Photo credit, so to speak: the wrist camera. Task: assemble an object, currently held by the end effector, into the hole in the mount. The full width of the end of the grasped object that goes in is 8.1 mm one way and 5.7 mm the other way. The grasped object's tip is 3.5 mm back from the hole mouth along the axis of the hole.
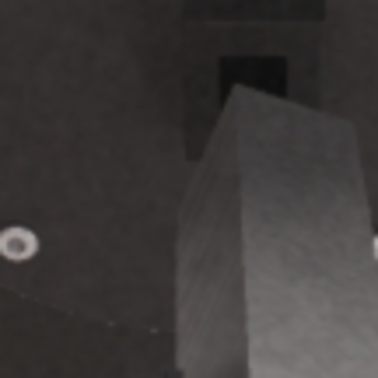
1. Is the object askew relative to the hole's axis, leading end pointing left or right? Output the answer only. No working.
Left
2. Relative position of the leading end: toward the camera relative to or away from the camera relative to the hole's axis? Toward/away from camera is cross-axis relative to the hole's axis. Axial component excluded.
Away
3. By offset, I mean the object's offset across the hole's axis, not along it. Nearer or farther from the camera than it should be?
farther
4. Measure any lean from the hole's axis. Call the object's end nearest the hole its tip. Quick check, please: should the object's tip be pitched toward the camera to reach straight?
Yes
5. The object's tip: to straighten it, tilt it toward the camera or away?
Toward, by 3°.
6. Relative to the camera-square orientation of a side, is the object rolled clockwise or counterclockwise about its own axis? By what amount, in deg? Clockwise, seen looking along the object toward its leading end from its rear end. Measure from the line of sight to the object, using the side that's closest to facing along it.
26° clockwise
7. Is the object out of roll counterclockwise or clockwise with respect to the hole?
Clockwise
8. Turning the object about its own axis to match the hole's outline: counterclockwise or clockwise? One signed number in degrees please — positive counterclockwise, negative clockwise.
22
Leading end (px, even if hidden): [261, 124]
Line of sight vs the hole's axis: 31°
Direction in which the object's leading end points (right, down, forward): [-0.07, -0.48, 0.87]
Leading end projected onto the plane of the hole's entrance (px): [261, 106]
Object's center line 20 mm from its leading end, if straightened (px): [257, 243]
